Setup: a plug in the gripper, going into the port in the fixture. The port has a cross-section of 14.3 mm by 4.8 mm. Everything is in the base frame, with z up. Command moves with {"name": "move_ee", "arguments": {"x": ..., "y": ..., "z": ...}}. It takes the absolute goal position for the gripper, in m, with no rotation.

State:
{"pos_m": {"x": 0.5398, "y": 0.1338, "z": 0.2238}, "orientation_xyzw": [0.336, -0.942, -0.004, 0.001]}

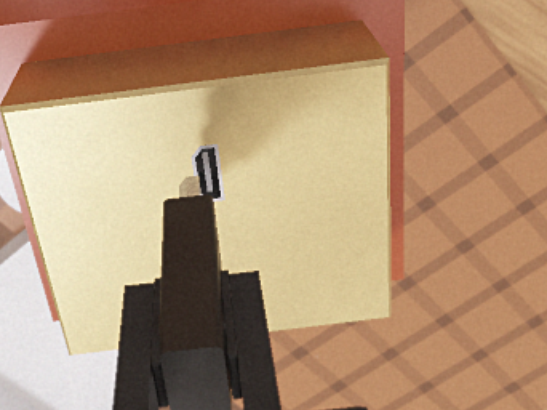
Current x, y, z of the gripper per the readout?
{"x": 0.5398, "y": 0.1338, "z": 0.2238}
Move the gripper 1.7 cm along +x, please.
{"name": "move_ee", "arguments": {"x": 0.5568, "y": 0.1338, "z": 0.2238}}
